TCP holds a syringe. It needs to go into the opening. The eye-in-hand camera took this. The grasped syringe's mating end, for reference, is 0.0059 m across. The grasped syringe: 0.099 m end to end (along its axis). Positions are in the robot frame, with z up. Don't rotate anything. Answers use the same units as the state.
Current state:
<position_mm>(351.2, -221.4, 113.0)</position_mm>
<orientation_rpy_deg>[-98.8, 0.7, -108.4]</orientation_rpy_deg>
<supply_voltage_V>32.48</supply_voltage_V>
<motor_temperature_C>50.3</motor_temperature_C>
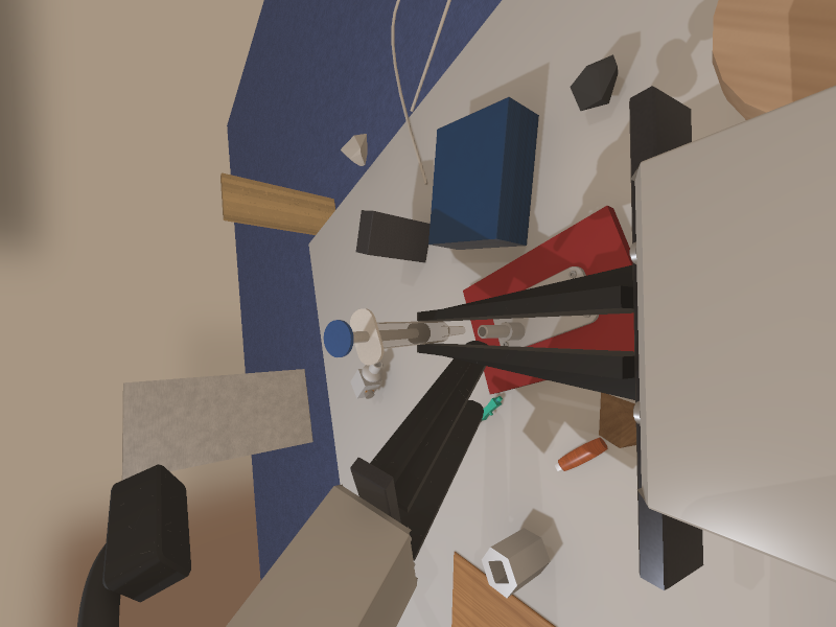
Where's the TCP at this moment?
(351.2, -221.4, 113.0)
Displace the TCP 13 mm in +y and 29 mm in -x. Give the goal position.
(322.2, -208.4, 113.0)
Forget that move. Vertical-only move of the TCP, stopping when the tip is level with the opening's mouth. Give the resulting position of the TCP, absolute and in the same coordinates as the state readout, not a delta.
(351.2, -221.4, 83.9)
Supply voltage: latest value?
32.48 V
